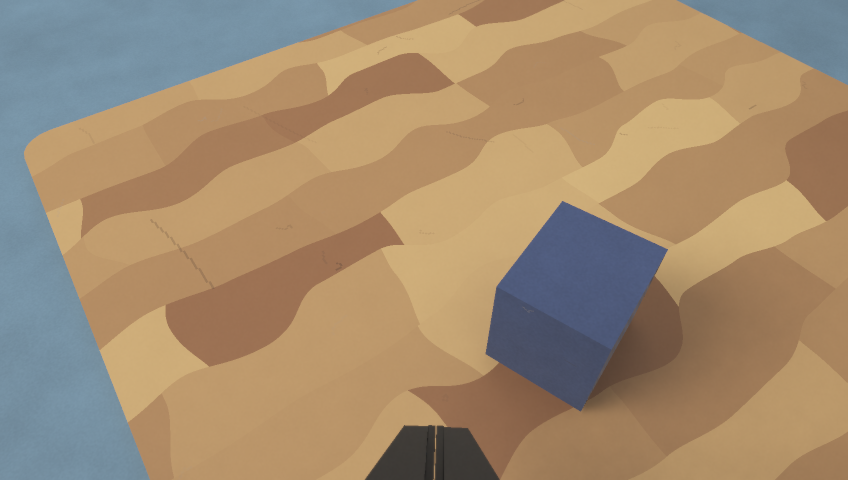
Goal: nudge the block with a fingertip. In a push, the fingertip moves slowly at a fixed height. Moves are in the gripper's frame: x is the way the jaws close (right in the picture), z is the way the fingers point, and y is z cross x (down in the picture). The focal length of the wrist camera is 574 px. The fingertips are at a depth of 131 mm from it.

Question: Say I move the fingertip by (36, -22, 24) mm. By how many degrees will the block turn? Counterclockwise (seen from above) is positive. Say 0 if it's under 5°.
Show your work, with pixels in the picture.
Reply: The push goes from (435, 434) to (578, 318).
In the picture, it goes mostly right.
The center of mass is at (571, 304). Projected to the push's height, it's at (579, 282).
The push's line passes below the center of mass.
Pushing right, below the center of mass, turns it counterclockwise.
Answer: 19

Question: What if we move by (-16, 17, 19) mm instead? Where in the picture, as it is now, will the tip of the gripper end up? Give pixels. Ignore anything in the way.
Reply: (372, 457)

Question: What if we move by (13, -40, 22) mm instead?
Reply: (495, 248)

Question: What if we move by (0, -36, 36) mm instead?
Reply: (442, 251)

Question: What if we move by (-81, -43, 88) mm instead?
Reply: (225, 201)

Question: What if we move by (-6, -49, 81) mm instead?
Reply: (426, 195)
